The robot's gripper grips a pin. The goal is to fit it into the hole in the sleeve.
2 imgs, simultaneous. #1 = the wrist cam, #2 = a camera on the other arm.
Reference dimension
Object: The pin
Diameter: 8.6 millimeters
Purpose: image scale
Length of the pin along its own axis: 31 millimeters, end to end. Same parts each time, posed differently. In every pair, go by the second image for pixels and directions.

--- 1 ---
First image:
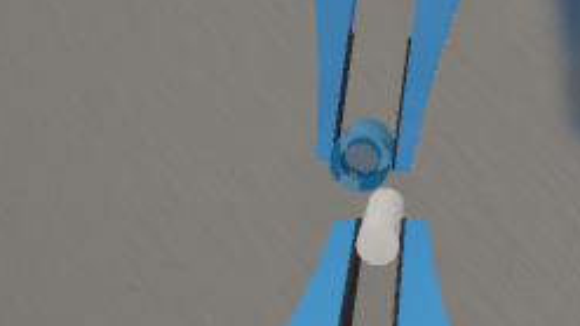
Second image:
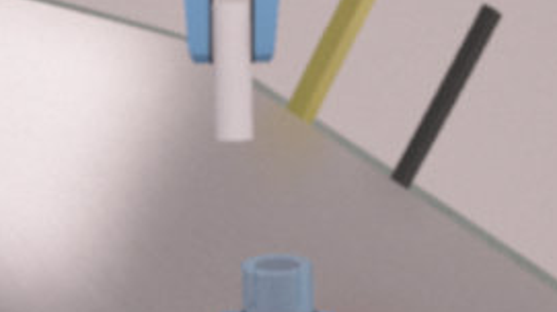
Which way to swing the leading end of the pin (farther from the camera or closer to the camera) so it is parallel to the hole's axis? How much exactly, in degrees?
0 degrees
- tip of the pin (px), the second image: (234, 138)

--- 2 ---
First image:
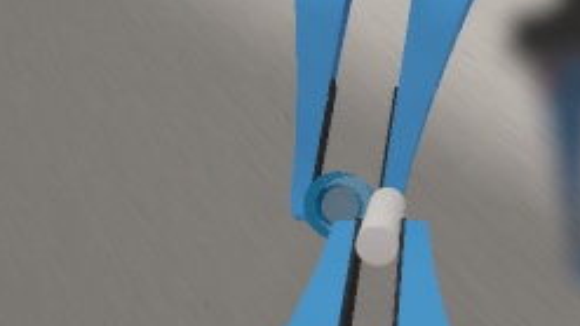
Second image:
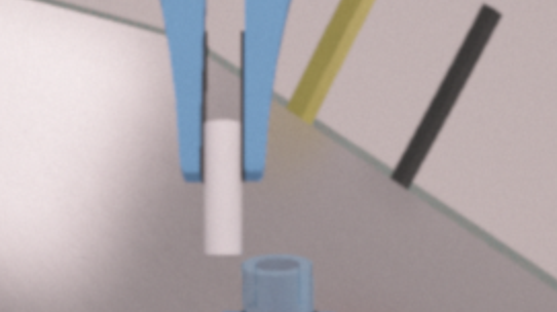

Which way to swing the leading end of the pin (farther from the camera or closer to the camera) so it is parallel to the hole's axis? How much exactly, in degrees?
farther, 16 degrees
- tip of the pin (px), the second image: (223, 254)
